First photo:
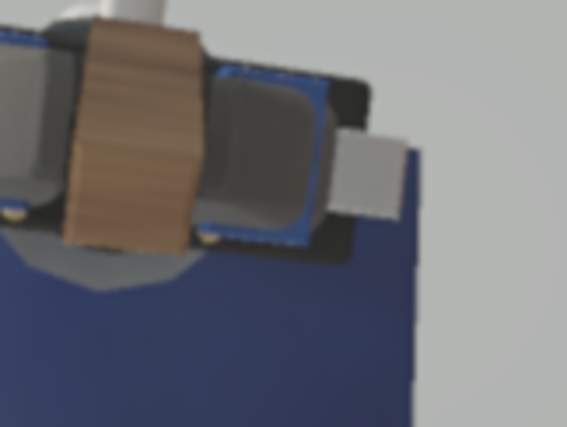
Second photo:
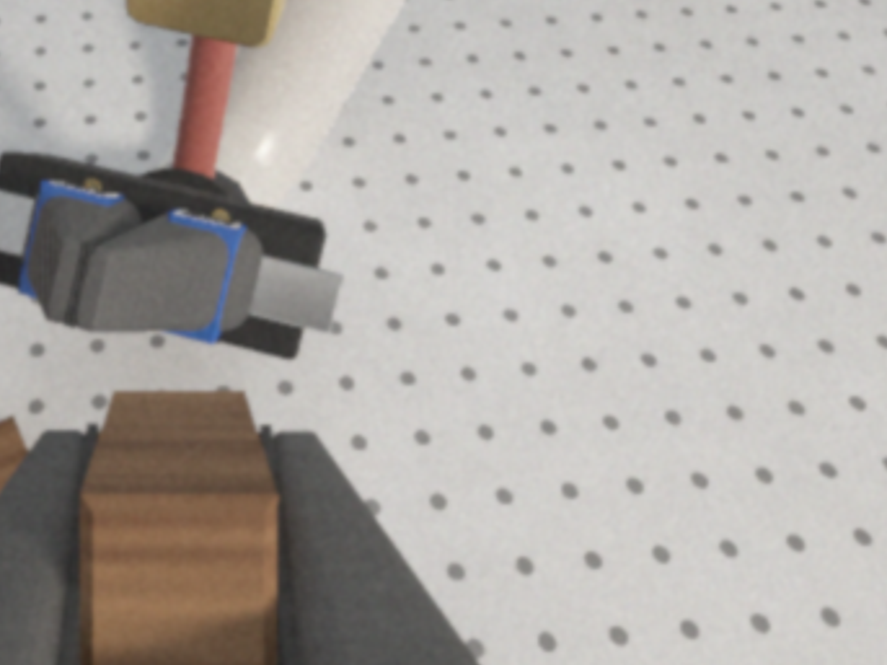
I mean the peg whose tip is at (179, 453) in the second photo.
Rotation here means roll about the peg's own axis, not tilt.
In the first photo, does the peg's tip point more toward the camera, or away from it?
Toward
